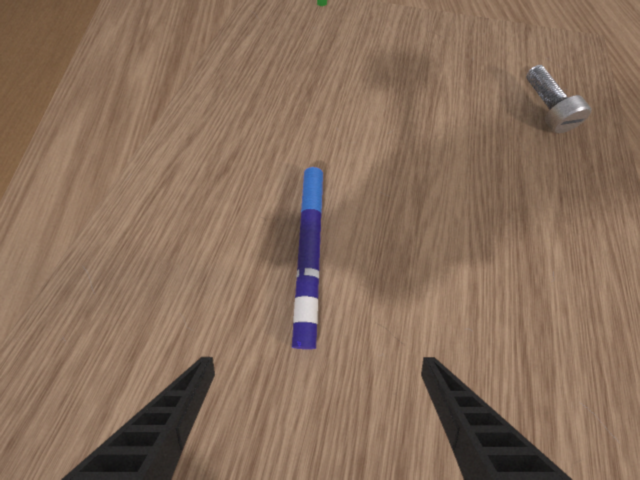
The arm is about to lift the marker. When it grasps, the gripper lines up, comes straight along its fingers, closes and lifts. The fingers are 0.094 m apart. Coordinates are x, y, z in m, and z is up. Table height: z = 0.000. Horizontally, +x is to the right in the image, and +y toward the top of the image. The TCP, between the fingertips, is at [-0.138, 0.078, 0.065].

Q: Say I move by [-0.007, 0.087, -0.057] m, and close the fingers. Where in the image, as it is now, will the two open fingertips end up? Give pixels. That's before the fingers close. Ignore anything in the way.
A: [246, 244] and [372, 245]

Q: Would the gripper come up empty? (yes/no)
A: no

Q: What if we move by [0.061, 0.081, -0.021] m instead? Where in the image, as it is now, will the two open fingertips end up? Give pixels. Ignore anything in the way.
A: [341, 229] and [489, 230]

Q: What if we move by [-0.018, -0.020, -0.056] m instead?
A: [206, 408] and [366, 409]
